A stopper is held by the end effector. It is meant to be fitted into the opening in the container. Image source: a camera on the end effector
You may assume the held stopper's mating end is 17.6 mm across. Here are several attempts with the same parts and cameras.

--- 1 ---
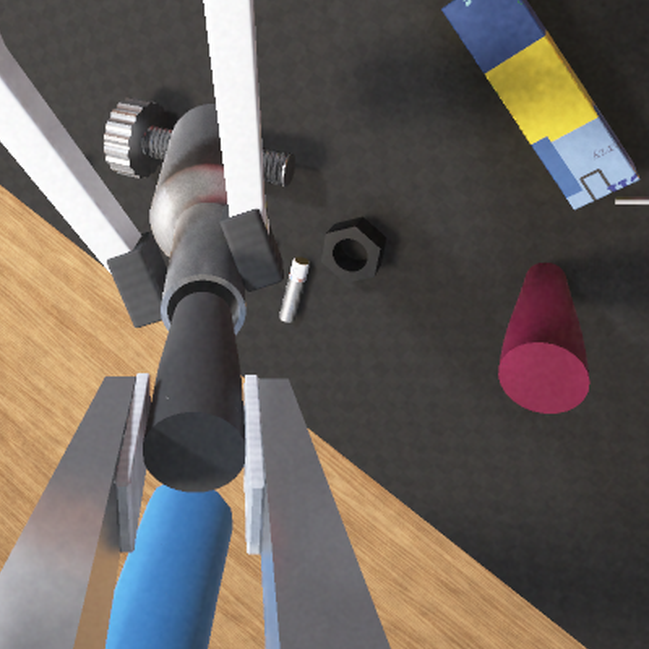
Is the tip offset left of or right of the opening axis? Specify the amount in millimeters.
0.0 mm

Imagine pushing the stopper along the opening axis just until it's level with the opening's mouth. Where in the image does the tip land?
[203, 311]

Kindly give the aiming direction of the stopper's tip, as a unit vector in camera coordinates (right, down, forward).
[0.00, -0.40, 0.92]

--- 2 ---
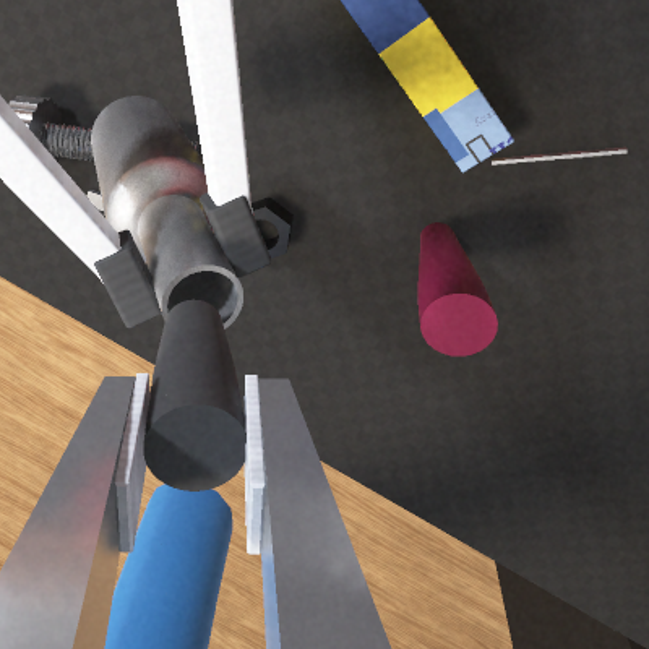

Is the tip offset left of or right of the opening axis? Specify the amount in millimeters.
Left, 4.2 mm

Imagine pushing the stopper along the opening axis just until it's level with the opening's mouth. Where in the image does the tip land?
[190, 317]

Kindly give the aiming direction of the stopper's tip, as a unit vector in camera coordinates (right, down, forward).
[-0.06, -0.33, 0.94]

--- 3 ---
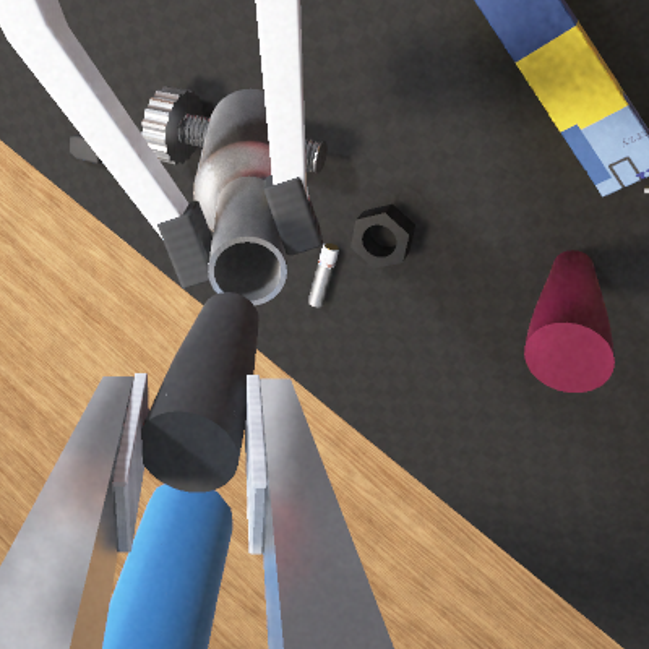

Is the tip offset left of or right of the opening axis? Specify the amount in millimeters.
Left, 3.8 mm

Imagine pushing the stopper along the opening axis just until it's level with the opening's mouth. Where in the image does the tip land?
[232, 281]

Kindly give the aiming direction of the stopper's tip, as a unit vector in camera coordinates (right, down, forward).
[0.18, -0.40, 0.90]

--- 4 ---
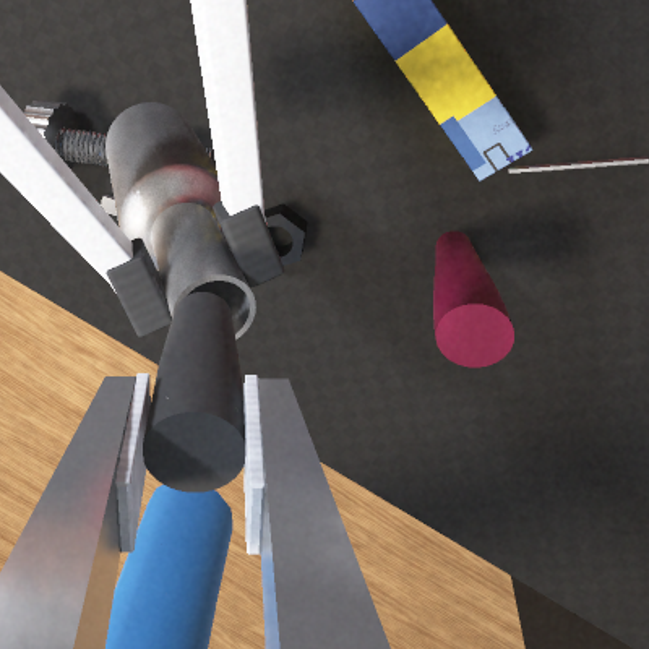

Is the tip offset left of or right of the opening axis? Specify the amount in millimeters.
Left, 3.1 mm

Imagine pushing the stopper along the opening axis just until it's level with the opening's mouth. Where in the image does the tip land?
[201, 313]

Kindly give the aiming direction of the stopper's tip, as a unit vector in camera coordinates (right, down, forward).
[0.00, -0.40, 0.92]

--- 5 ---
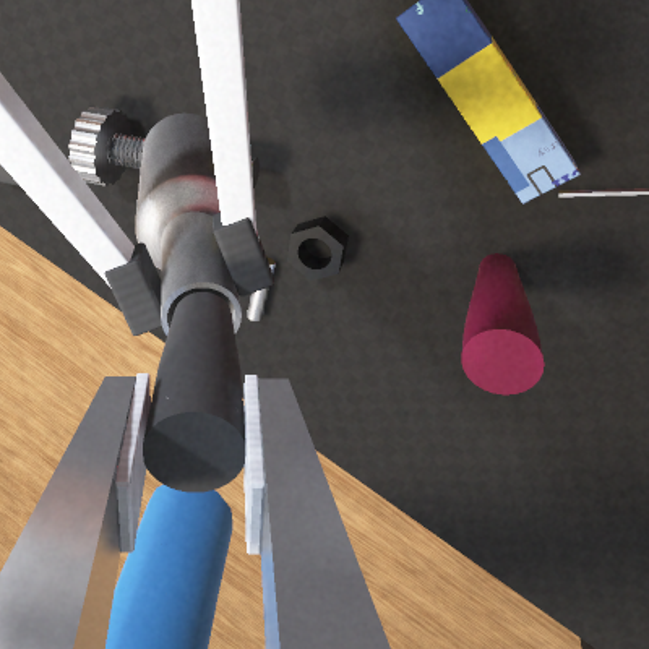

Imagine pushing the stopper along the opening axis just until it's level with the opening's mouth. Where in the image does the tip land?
[200, 297]

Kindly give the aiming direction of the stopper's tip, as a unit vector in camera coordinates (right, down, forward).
[0.00, -0.40, 0.92]

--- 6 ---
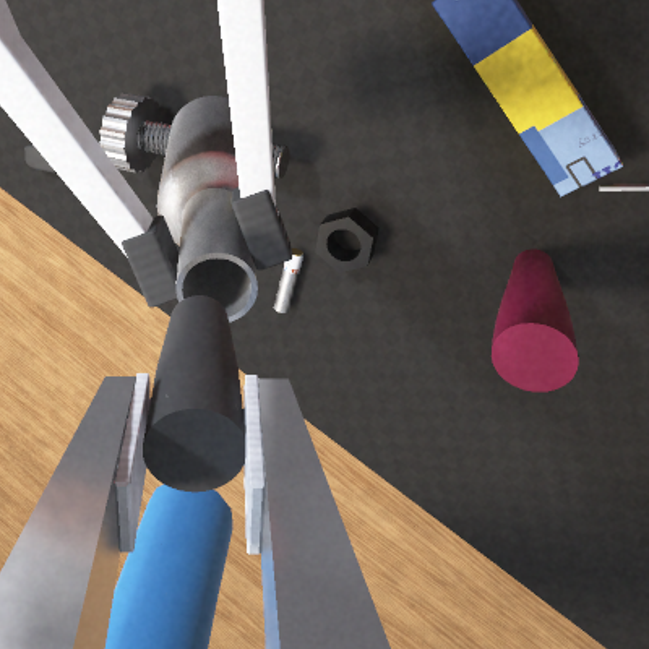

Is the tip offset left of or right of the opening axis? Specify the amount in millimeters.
Left, 4.4 mm

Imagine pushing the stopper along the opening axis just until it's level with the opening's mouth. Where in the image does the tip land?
[199, 299]

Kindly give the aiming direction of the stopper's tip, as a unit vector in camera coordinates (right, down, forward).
[-0.02, -0.36, 0.93]

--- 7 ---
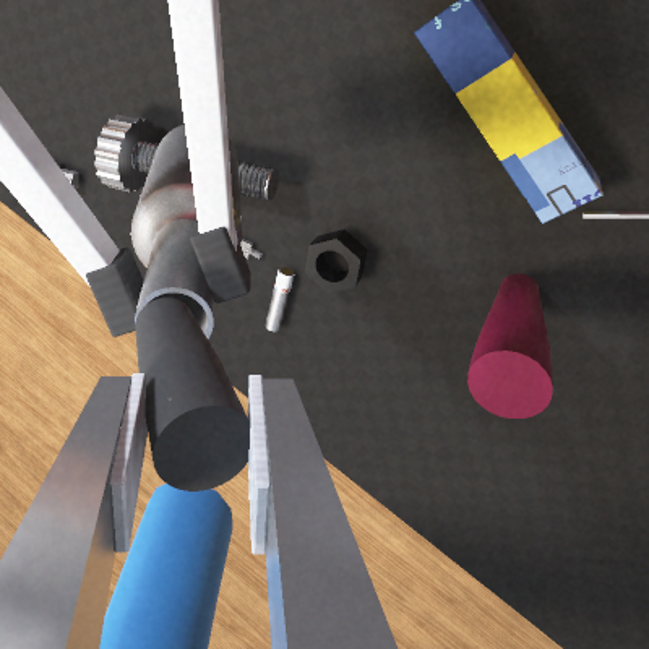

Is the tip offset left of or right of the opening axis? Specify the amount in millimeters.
Left, 2.4 mm

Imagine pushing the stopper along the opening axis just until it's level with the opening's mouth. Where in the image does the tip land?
[169, 295]

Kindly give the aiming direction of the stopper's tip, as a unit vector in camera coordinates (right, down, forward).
[-0.25, -0.35, 0.90]

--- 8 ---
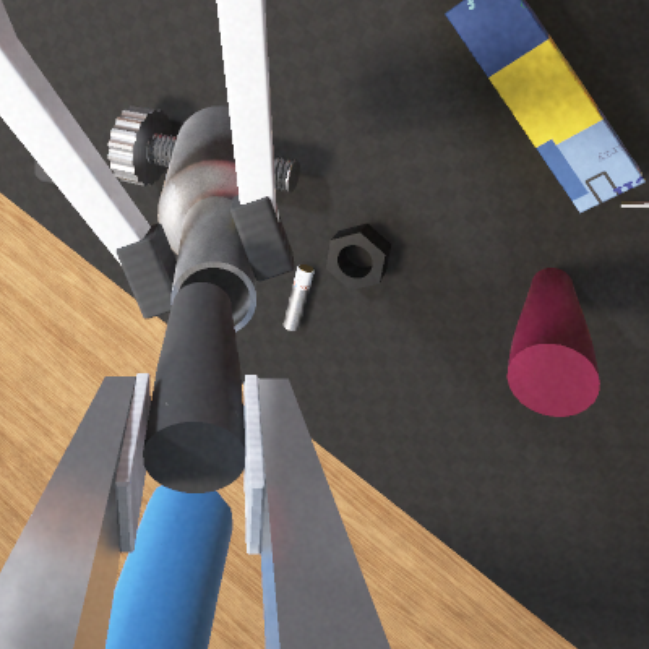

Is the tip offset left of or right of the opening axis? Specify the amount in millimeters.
Left, 2.8 mm

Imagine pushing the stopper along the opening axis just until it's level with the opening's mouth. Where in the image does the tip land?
[202, 300]

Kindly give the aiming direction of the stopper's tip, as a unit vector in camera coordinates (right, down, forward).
[-0.01, -0.49, 0.87]
